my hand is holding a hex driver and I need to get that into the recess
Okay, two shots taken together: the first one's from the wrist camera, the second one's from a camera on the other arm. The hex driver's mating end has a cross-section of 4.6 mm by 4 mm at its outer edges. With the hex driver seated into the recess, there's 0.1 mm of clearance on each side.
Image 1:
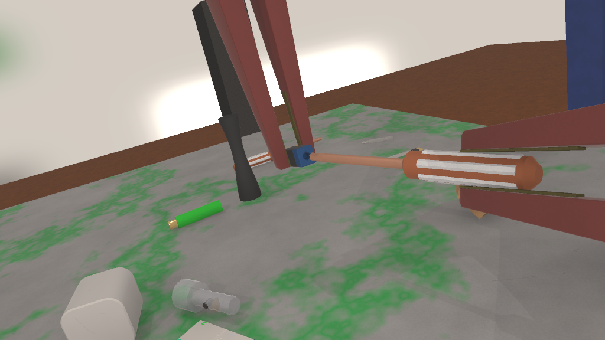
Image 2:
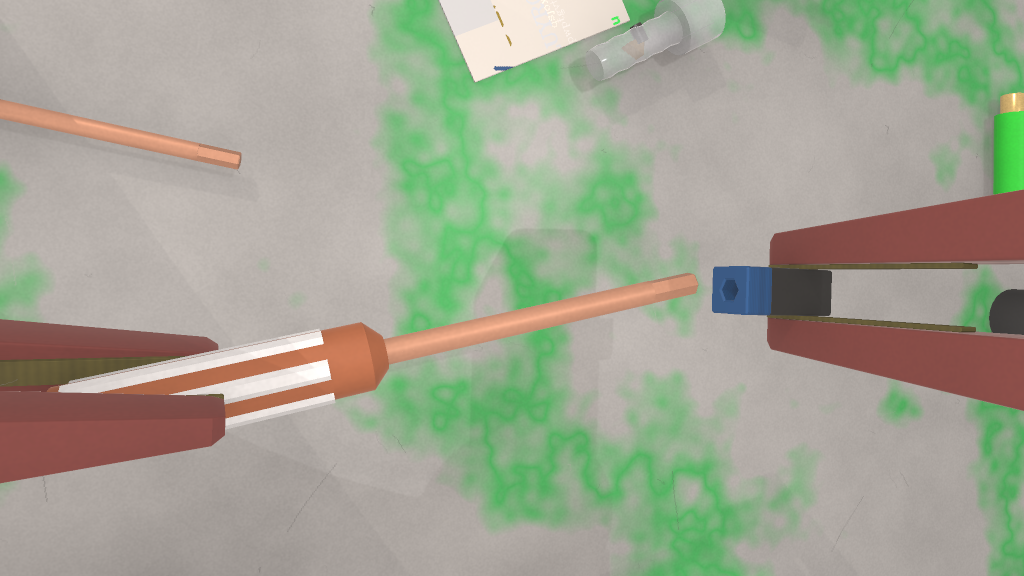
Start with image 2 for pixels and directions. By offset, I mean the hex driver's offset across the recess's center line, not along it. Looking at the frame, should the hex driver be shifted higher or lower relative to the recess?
Lower
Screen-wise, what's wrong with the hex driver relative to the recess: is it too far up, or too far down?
It's too far up on the screen.
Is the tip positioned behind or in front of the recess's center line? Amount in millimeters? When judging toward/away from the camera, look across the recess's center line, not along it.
0 mm
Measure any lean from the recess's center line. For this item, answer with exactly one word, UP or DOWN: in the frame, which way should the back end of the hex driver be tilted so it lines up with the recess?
UP
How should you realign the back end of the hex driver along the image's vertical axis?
Tilt it up
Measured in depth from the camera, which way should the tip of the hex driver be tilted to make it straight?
Away from the camera
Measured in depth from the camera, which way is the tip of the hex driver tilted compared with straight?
Toward the camera
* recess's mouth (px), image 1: (306, 155)
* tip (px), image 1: (312, 156)
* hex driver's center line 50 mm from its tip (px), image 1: (382, 162)
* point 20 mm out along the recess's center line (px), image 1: (322, 155)
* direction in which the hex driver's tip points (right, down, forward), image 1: [-0.63, -0.07, 0.78]
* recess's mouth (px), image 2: (728, 290)
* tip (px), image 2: (692, 282)
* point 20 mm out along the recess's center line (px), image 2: (649, 287)
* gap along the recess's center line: 9 mm
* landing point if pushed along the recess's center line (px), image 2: (728, 284)
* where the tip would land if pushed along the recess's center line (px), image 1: (304, 156)
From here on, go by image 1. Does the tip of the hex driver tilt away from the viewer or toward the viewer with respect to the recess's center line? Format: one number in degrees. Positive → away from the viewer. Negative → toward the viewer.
-15
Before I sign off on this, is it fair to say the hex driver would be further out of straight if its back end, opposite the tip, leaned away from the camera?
Yes
